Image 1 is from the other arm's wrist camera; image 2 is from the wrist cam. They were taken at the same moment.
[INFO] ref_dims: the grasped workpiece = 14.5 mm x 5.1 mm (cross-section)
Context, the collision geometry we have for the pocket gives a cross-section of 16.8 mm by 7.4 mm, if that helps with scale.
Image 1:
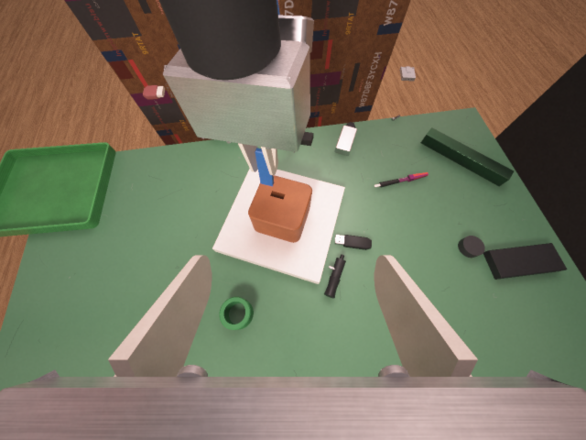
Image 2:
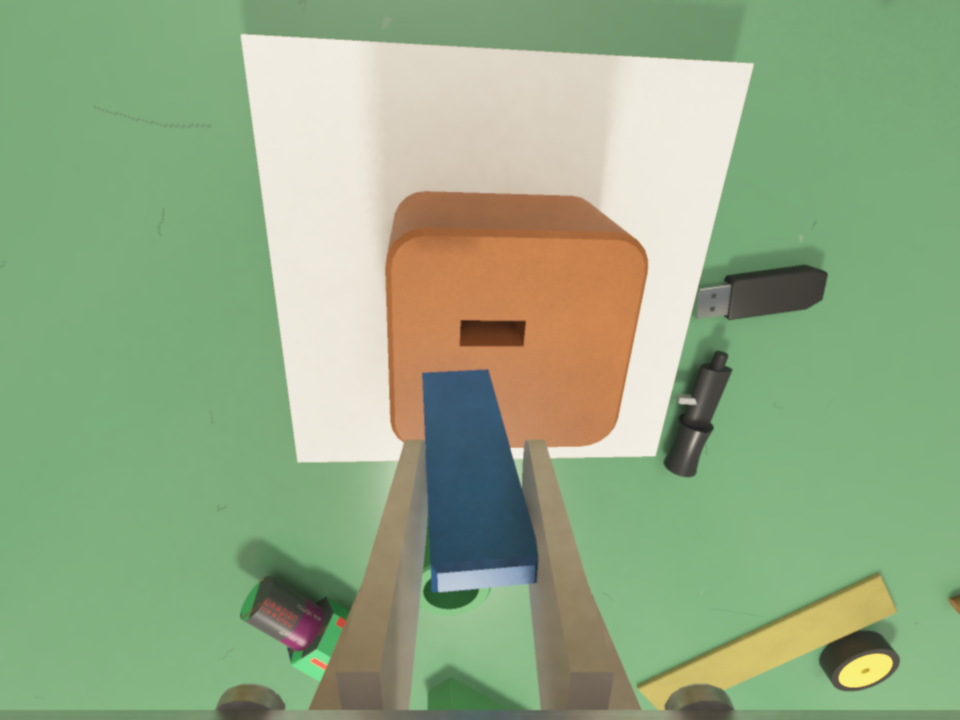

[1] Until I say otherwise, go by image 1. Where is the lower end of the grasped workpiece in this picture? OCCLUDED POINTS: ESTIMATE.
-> (267, 183)

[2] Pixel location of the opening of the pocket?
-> (277, 195)

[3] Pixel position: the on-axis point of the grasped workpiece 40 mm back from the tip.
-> (264, 161)

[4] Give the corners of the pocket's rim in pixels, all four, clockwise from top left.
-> (272, 190), (285, 194), (283, 199), (270, 195)

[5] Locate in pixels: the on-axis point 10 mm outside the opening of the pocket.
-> (277, 190)

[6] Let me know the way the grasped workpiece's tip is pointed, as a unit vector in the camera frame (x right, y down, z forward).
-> [-0.03, 0.42, 0.91]

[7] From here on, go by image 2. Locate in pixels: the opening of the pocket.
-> (492, 333)

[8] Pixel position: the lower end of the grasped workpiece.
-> (455, 379)

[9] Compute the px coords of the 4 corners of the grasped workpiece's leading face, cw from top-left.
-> (425, 374), (484, 370), (484, 384), (426, 387)

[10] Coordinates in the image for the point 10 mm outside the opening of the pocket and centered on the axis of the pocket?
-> (497, 351)

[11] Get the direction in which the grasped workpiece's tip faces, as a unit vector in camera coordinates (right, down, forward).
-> [-0.11, -0.45, 0.89]

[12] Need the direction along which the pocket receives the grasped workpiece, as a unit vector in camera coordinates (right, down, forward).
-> [-0.09, -0.47, 0.88]

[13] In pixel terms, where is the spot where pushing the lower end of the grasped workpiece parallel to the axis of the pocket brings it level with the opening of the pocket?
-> (450, 336)

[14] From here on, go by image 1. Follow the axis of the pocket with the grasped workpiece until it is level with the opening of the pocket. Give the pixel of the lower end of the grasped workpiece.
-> (269, 193)

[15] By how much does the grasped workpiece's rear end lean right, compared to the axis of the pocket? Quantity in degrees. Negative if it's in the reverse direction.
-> 1.6

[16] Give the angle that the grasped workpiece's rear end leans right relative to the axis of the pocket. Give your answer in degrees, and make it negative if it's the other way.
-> 1.6

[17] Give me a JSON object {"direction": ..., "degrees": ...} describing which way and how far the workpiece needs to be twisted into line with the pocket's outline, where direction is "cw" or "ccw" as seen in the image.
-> {"direction": "cw", "degrees": 2.6}

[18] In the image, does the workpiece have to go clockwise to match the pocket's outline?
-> Yes.

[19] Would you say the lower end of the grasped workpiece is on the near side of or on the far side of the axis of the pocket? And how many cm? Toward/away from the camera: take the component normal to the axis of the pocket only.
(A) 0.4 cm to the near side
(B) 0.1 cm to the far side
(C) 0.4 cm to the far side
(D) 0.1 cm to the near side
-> C

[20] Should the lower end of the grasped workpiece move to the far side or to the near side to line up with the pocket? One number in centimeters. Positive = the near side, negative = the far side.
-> 0.4

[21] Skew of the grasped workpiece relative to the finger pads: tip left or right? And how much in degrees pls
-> Left, 6.1°

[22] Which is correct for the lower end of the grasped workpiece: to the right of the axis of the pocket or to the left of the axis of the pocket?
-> Left

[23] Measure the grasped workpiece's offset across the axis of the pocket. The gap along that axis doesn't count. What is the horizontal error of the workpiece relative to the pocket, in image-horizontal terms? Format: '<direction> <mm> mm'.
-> left 10 mm

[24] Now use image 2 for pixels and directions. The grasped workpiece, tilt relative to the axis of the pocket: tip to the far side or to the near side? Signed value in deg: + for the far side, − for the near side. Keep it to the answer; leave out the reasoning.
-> 1.1

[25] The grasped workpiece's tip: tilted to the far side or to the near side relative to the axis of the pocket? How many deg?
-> Far side, 1.1°
